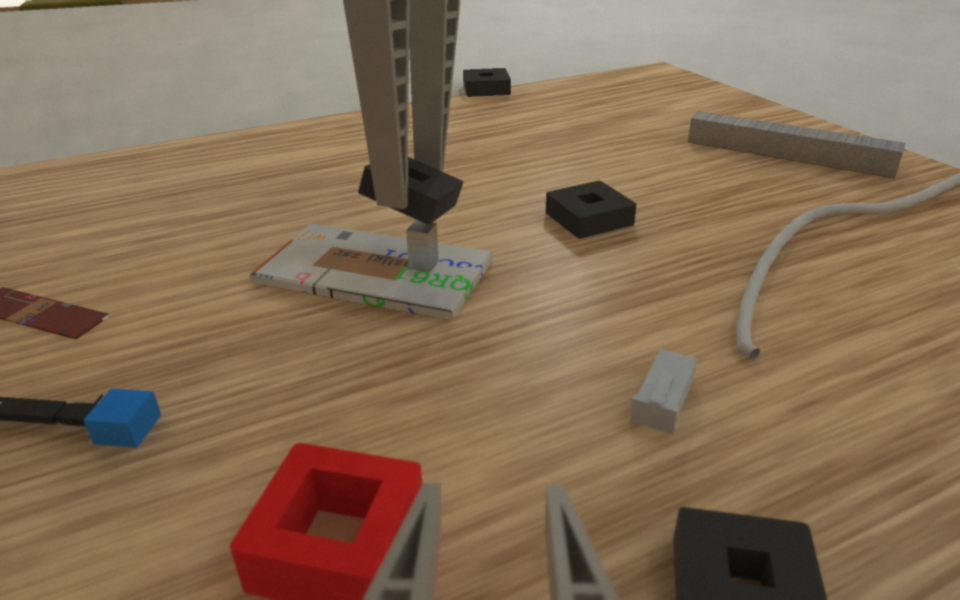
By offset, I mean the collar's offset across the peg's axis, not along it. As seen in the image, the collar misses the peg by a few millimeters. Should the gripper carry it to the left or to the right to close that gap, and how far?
To the right, 4.3 mm
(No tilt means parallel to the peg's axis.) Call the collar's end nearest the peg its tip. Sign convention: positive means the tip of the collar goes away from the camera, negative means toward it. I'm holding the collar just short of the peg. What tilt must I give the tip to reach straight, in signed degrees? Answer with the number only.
2
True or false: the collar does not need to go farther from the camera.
True
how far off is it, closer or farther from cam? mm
farther, 4.9 mm
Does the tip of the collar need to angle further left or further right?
Further right
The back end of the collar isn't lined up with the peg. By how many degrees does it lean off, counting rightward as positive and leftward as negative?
+20°
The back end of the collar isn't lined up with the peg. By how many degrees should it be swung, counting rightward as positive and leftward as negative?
-20°
